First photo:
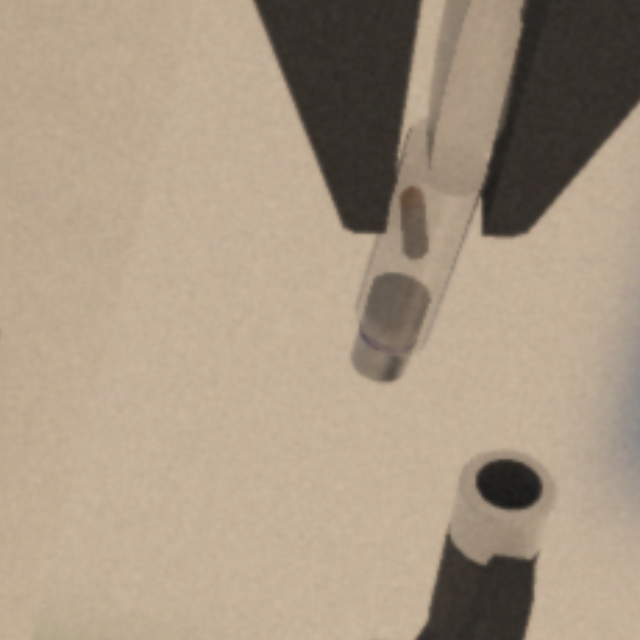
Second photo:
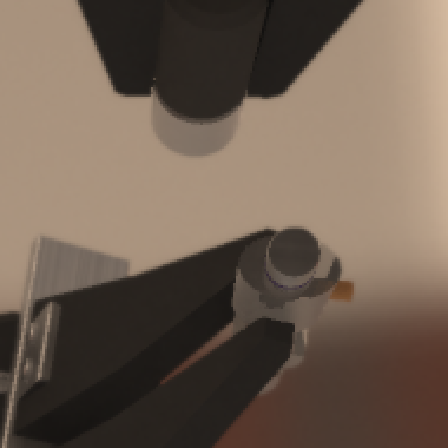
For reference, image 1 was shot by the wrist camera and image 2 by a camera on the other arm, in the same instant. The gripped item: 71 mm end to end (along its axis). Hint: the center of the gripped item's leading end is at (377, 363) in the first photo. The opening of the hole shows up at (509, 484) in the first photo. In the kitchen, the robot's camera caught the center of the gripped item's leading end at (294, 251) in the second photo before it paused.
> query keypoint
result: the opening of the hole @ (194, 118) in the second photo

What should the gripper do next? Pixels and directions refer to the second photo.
Swing the gripped item's tail end 3 deg to the left and 9 deg toward the viewer, pivoting on its leading end. Shift the gripped item 14.8 mm to the left and 11.5 mm away from the viewer. Then push it straight in.
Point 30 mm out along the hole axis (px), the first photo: (578, 239)
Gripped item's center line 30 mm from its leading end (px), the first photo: (467, 93)
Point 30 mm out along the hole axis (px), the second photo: (174, 237)
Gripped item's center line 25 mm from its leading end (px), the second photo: (277, 306)
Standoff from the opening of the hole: 2.8 mm
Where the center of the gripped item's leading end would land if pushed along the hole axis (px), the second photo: (299, 240)
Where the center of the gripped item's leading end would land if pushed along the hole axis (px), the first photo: (374, 383)
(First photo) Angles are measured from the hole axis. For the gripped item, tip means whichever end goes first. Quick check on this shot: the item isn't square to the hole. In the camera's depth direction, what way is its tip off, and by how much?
Toward the camera, 6°
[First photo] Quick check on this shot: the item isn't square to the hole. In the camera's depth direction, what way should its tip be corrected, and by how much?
Away from the camera, 6°
